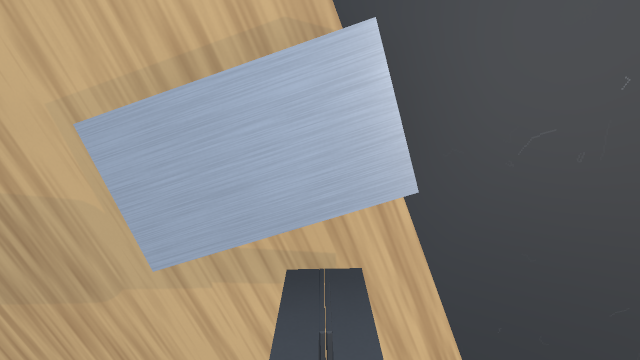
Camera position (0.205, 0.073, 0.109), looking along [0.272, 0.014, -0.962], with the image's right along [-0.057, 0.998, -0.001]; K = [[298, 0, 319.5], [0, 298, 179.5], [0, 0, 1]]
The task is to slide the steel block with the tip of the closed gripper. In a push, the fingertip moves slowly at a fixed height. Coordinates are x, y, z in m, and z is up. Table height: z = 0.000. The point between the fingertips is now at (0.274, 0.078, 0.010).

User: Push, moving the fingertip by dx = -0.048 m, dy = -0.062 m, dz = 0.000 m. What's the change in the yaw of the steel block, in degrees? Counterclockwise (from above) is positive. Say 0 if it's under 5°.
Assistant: -42

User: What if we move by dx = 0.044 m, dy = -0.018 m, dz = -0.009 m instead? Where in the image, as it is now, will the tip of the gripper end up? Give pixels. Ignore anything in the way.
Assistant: (278, 353)
